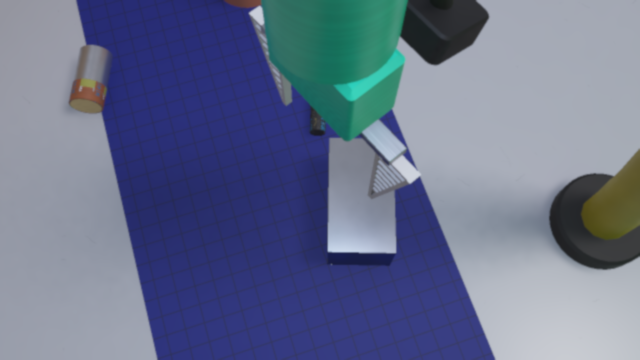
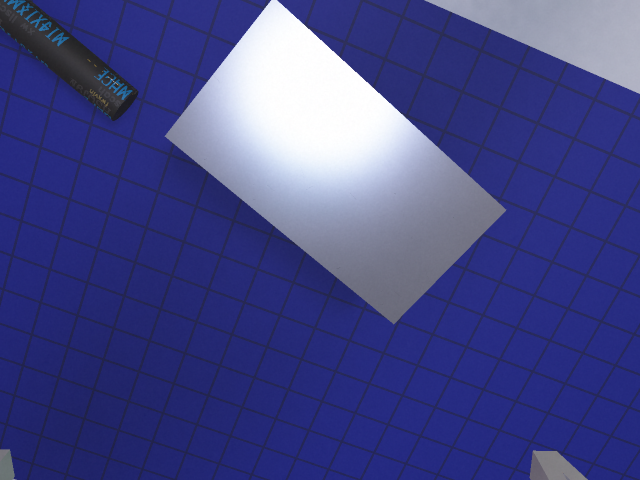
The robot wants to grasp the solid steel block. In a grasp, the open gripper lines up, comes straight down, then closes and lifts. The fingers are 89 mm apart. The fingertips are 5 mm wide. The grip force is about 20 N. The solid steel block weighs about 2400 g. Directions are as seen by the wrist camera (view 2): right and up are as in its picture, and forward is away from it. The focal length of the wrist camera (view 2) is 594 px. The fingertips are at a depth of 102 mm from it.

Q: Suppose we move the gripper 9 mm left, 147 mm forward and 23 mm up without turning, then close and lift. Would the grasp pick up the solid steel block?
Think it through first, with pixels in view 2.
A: Open fingertips: (172, 275) and (385, 276)
Their height above the table: 21 mm
Way in: a finger hits the solid steel block at (403, 308).
Answer: No.
